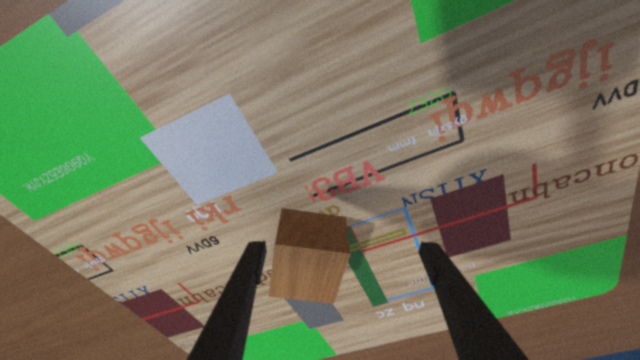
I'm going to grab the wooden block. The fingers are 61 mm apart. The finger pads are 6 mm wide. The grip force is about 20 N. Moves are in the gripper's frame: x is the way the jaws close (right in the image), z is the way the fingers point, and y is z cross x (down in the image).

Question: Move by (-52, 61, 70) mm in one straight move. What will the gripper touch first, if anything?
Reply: The wooden block

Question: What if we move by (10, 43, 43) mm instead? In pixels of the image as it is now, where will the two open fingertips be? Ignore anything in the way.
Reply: (300, 246) and (399, 246)

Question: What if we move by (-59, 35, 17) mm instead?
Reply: (164, 270) and (282, 270)

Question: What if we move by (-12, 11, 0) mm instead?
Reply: (240, 265) and (385, 265)

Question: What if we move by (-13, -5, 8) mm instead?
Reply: (237, 222) and (384, 223)
